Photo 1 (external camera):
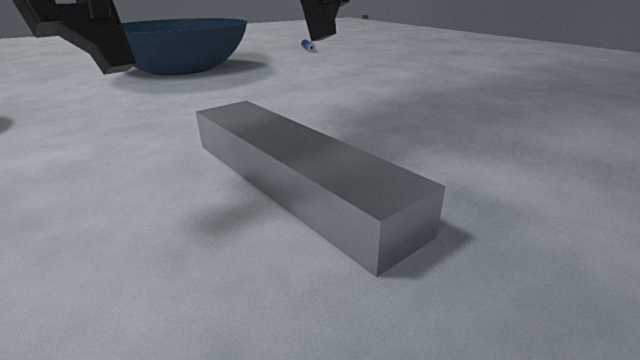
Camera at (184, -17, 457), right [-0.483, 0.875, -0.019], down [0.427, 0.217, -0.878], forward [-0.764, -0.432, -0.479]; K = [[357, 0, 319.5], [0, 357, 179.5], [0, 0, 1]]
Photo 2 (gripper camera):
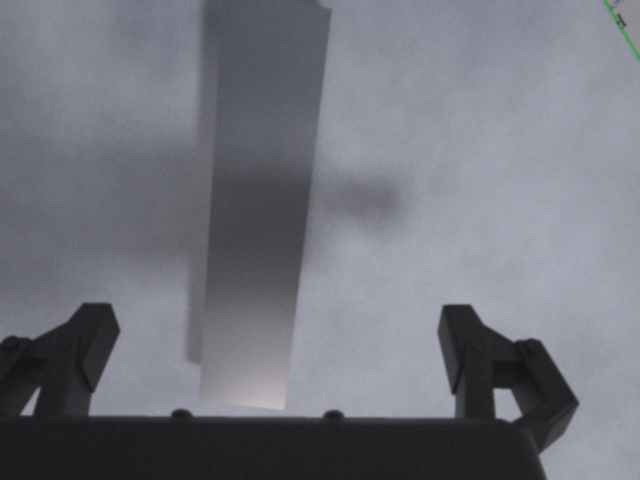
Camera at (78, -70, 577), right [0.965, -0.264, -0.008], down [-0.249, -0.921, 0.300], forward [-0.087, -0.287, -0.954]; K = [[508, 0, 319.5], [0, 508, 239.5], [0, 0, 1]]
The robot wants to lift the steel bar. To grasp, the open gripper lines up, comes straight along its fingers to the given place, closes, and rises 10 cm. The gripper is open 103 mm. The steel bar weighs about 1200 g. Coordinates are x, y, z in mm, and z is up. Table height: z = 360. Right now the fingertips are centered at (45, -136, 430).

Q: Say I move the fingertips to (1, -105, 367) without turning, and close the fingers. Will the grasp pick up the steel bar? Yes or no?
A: No
